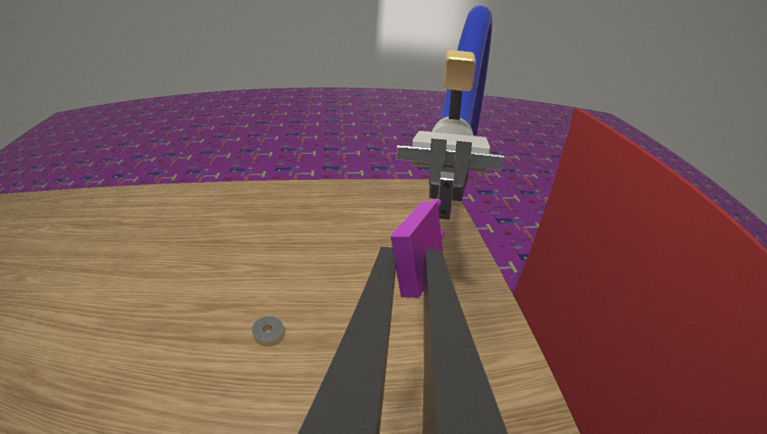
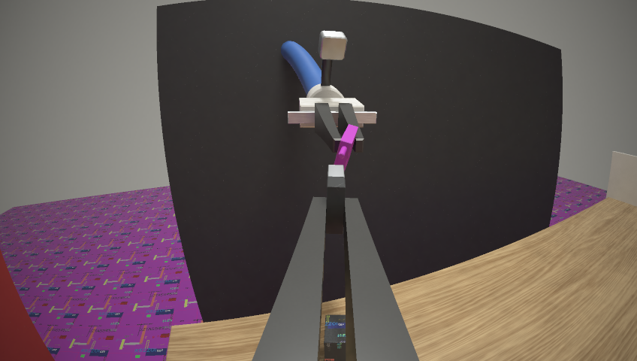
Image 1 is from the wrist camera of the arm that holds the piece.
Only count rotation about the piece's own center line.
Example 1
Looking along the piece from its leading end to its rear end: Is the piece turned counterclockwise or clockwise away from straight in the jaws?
Clockwise
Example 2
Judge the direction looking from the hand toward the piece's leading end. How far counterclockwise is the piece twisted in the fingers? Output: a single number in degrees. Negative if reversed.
+12
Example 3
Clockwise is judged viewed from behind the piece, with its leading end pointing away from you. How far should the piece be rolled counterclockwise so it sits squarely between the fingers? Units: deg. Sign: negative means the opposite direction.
-12
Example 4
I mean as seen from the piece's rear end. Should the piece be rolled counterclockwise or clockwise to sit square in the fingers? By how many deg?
Clockwise, 12 degrees
